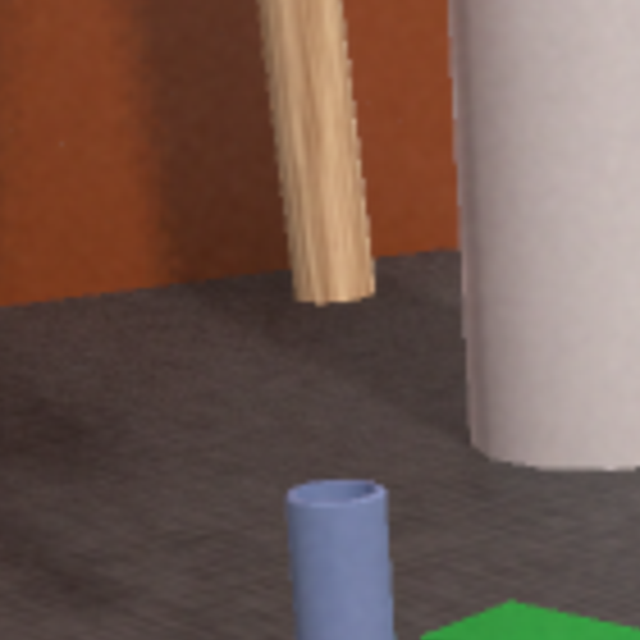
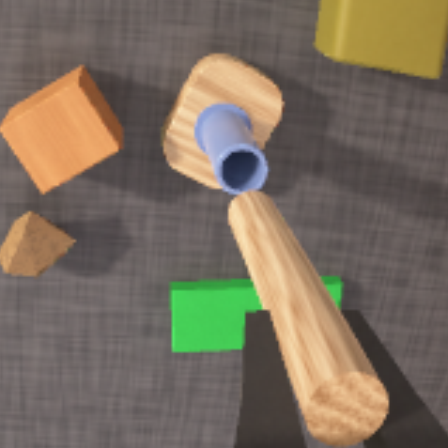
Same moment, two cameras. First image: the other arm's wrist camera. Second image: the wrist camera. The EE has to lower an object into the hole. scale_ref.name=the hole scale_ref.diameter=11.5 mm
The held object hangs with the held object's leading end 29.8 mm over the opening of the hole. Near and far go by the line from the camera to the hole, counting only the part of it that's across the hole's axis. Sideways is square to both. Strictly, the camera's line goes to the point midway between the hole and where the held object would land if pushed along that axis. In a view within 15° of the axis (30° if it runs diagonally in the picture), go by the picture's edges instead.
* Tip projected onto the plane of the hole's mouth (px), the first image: [348, 491]
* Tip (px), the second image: [252, 214]
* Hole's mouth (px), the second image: [242, 170]
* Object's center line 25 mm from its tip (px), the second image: [270, 251]
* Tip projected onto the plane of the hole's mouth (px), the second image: [235, 174]
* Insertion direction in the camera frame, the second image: [0.06, -0.51, 0.86]

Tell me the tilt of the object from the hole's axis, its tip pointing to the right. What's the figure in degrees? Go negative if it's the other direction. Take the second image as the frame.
-2

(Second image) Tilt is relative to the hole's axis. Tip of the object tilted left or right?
Left
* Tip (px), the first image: [335, 294]

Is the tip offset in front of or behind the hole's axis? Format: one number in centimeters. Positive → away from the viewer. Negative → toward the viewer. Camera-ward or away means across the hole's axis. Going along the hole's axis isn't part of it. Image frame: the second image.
0.01
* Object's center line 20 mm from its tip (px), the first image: [318, 156]
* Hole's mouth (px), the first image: [335, 491]
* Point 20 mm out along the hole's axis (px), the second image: [253, 195]
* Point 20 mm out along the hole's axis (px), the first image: [326, 359]

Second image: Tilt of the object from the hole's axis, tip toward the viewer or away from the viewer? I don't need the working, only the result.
Away

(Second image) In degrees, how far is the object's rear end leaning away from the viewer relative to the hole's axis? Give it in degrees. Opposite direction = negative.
-4

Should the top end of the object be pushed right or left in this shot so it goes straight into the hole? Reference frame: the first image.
Right.

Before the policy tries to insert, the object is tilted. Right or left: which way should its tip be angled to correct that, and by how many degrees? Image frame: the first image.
Left, 3 degrees
